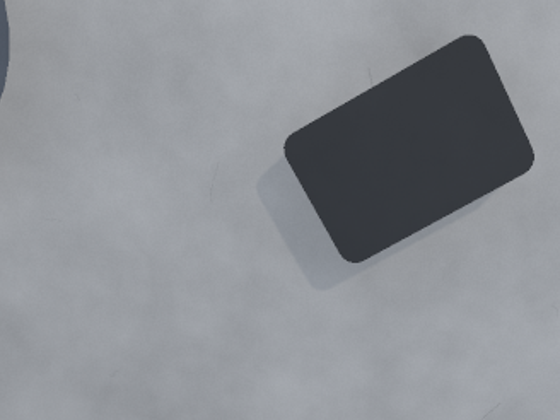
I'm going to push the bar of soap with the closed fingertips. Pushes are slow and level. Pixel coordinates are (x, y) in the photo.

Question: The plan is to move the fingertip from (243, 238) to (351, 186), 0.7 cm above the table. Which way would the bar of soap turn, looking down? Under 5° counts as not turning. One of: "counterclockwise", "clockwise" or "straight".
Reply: straight
